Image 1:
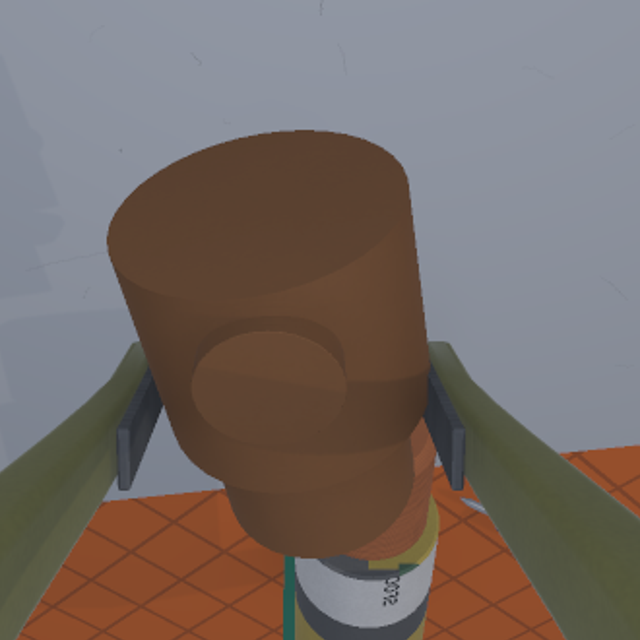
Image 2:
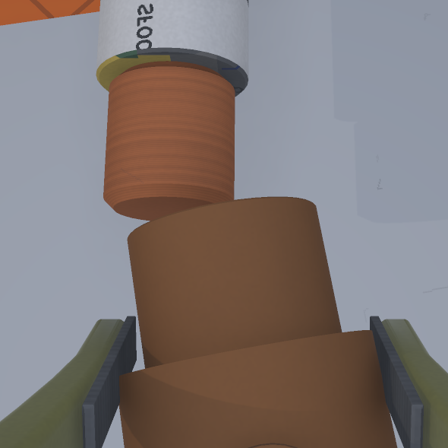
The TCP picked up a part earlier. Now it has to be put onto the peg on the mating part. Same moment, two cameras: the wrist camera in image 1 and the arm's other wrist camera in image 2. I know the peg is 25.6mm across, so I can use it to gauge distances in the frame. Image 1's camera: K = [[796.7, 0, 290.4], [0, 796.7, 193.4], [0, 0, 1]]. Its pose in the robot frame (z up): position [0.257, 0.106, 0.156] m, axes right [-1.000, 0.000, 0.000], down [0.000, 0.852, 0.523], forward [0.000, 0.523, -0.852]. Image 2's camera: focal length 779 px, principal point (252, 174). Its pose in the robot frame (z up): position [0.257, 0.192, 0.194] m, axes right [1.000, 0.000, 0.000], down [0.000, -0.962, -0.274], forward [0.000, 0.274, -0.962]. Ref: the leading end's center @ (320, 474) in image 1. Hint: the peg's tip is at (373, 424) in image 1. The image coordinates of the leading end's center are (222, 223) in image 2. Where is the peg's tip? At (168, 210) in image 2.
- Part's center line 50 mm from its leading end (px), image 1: (265, 243)
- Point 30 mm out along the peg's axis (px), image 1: (382, 307)
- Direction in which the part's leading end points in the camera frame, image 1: [0.18, 0.84, 0.51]
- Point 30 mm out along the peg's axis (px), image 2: (164, 368)
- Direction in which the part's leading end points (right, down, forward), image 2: [-0.18, -0.95, 0.26]
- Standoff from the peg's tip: 6 mm
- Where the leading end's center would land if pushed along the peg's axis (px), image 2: (222, 187)
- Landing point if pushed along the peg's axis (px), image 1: (320, 498)
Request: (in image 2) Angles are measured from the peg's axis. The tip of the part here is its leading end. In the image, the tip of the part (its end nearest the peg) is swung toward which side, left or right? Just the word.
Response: left
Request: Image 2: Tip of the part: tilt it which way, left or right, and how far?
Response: 10° to the right
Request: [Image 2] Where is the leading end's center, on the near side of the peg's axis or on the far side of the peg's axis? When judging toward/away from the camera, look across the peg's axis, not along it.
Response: Near side
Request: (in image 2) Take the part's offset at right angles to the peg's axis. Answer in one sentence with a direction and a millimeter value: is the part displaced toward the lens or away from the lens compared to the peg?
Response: It is displaced 18 mm toward the lens.
